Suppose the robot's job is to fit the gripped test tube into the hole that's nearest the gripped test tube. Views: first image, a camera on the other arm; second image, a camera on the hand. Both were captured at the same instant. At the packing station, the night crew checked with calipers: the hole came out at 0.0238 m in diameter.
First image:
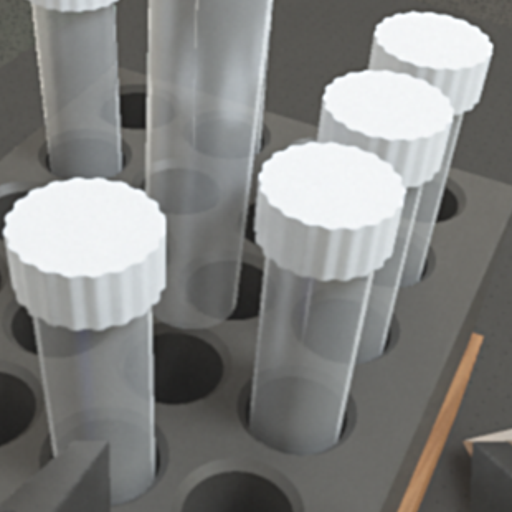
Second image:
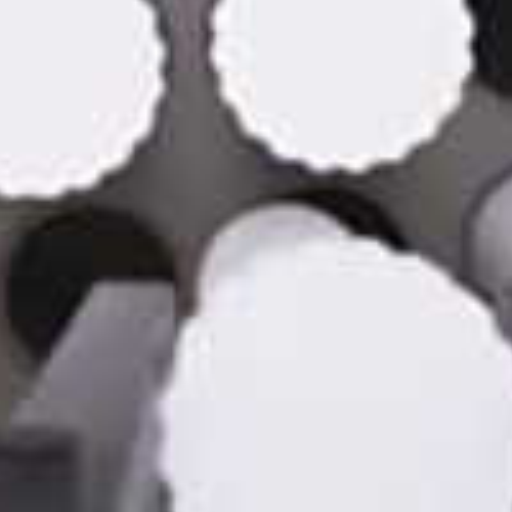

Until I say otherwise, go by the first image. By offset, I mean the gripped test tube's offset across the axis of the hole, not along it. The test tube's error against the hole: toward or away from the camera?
Away
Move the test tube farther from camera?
No
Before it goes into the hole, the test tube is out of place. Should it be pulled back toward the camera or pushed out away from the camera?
Pulled back
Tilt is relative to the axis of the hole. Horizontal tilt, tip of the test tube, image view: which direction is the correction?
Right
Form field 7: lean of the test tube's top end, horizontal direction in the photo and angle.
Right, 2.0°
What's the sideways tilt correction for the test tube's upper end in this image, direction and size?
Left, 2.0°
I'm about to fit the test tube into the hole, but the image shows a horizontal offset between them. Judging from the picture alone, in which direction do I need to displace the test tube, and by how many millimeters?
Left, 3.5 mm.
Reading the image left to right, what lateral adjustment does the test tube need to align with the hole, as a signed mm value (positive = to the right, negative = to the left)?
-3.5 mm
